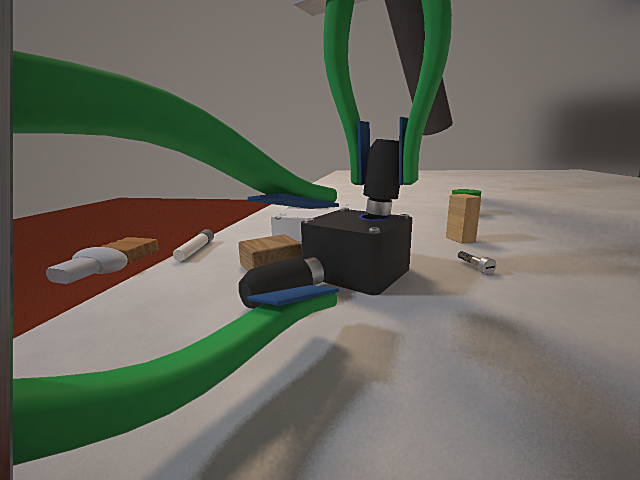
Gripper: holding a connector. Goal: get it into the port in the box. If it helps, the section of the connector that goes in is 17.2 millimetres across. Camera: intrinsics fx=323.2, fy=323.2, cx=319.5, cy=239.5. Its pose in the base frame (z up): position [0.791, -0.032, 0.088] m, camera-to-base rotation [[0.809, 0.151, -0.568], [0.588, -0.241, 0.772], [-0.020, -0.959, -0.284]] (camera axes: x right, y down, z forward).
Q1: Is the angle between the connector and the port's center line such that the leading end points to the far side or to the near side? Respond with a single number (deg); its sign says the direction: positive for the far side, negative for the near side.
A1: 0
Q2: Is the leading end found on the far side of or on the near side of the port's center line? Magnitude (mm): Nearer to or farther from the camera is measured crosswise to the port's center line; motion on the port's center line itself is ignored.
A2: Can't tell exactly from this view: somewhere between 12 mm to the near side and 2 mm to the far side. A closer look or another angle would help.
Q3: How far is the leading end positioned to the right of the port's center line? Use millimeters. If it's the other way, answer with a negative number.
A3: 2
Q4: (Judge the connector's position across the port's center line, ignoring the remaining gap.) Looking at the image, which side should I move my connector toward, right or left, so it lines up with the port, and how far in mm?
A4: Left, 2 mm
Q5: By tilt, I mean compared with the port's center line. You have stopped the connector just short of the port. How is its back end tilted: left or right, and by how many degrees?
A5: Right, 6°
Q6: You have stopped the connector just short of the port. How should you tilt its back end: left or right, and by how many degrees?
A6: Left, 6°
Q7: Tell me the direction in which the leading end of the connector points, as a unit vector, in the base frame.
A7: [-0.10, -0.04, -0.99]
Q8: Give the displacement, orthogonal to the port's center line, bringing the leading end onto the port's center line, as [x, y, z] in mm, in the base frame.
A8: [-2.4, -0.4, 0.0]
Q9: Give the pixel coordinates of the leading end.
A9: (377, 216)
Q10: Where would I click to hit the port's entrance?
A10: (374, 216)
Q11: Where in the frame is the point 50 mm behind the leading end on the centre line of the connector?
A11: (388, 141)
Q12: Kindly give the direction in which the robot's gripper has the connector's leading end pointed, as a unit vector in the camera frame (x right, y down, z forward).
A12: [-0.08, 0.95, 0.30]
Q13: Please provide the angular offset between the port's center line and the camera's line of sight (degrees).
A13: 78 degrees
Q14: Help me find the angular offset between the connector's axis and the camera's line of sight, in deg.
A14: 78 degrees
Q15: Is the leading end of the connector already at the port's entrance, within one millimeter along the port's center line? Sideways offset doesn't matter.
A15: Yes
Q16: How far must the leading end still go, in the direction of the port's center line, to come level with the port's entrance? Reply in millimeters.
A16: 1 mm
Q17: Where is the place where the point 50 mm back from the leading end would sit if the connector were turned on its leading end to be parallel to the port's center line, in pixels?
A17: (379, 141)
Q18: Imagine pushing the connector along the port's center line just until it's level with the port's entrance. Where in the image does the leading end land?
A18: (377, 217)
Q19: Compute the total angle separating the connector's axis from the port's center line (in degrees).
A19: 6 degrees
